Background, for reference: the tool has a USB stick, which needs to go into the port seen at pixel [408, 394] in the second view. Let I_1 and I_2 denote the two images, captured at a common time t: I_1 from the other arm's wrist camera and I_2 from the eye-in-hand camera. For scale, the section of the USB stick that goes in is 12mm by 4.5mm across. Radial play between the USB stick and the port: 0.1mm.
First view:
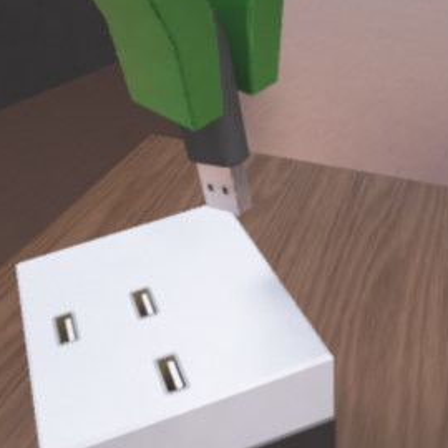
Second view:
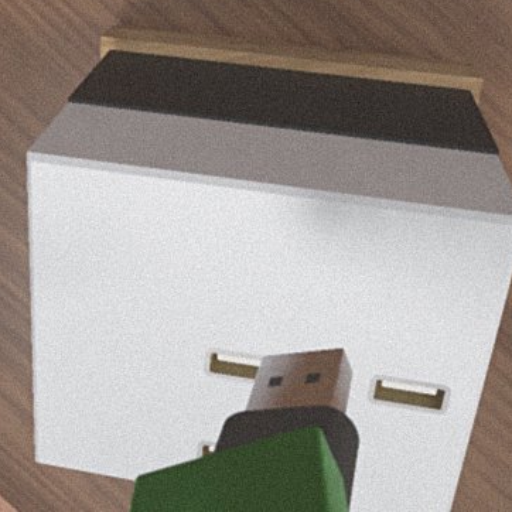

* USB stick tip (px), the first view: (229, 207)
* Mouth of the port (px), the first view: (171, 373)
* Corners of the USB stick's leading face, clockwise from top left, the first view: (207, 207), (219, 200), (252, 207), (239, 215)
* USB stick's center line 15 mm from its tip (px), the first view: (215, 145)
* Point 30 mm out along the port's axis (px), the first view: (140, 278)
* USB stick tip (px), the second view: (307, 363)
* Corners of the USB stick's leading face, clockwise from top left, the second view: (262, 354), (343, 346), (354, 372), (273, 380)
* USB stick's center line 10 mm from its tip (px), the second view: (293, 418)
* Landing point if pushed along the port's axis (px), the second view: (311, 253)
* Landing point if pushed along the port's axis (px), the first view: (242, 292)
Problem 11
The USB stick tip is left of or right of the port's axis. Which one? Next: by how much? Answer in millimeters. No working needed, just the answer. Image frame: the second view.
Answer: Left, 15 mm
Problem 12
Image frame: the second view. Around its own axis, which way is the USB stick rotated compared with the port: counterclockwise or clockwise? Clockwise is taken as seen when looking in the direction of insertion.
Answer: Counterclockwise
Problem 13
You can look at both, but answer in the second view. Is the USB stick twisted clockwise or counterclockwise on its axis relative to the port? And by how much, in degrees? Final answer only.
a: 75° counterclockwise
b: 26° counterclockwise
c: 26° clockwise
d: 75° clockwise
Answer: b
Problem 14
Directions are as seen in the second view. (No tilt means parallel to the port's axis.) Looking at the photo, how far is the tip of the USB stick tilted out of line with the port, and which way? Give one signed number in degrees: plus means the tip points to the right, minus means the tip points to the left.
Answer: 9°
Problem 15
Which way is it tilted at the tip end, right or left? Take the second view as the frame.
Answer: right
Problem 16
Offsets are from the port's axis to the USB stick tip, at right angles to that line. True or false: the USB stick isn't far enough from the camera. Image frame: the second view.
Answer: True
